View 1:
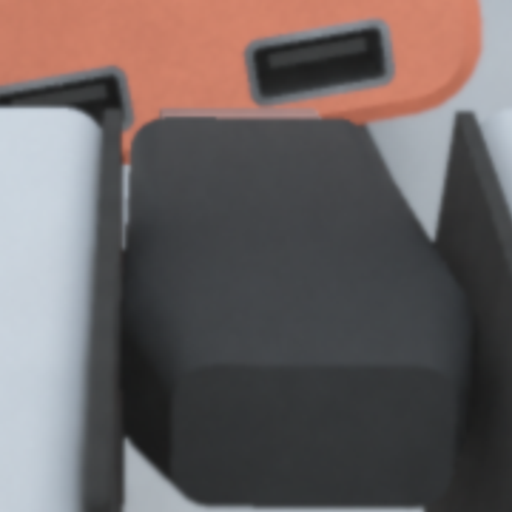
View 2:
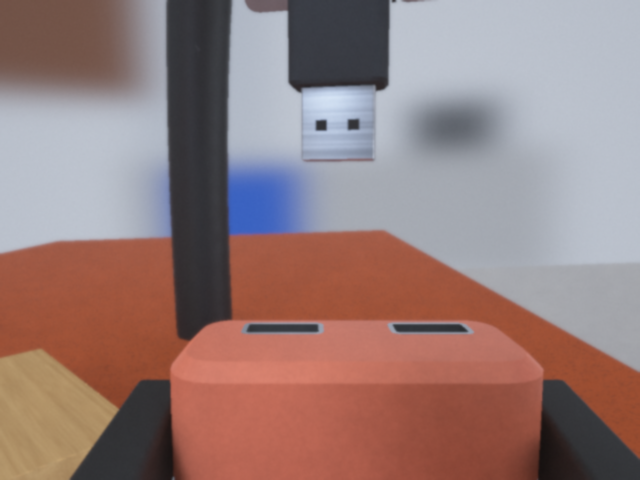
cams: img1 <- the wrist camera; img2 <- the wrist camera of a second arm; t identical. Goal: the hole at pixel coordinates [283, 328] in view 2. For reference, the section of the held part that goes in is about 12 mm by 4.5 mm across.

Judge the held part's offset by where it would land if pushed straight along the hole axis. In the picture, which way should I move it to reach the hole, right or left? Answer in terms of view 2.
left
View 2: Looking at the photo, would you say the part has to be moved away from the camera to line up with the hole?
Yes
